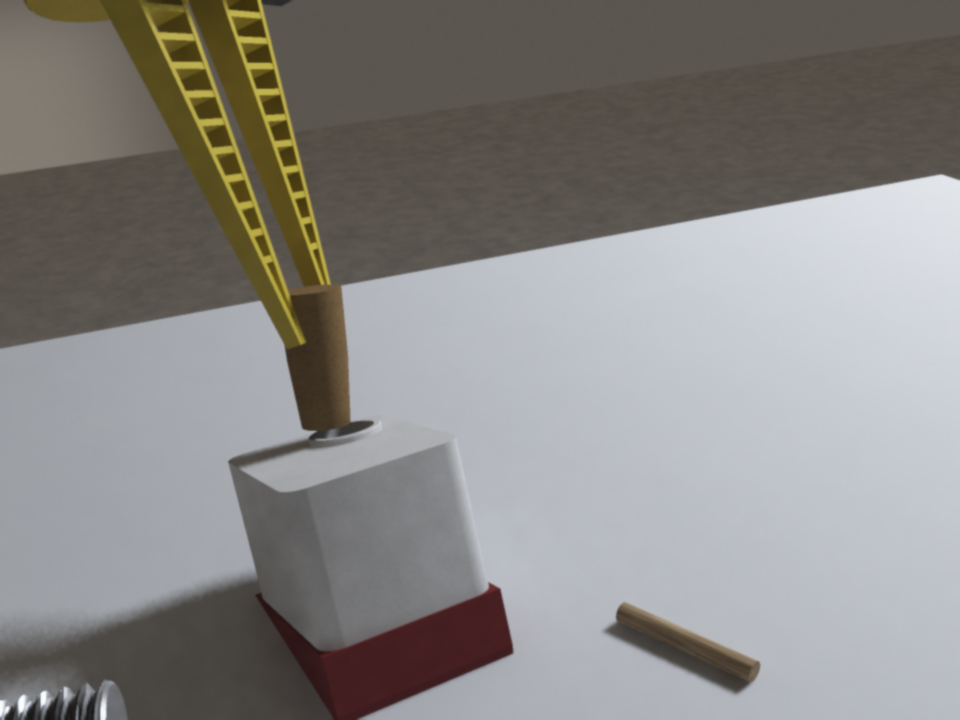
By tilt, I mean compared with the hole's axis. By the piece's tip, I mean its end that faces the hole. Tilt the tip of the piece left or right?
Right
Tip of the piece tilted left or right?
Left
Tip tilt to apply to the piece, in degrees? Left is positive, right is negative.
-6°
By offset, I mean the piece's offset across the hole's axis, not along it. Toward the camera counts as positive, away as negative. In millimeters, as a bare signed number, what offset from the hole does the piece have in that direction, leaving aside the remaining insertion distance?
-2.5
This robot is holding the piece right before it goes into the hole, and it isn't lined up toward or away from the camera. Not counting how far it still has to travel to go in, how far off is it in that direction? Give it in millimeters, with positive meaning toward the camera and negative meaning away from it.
-2.5 mm
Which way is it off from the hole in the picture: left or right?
Left
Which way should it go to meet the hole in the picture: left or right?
Right
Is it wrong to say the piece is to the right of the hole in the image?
Yes
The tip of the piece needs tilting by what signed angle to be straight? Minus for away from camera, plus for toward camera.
+3°
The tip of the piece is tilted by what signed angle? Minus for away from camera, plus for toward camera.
-3°
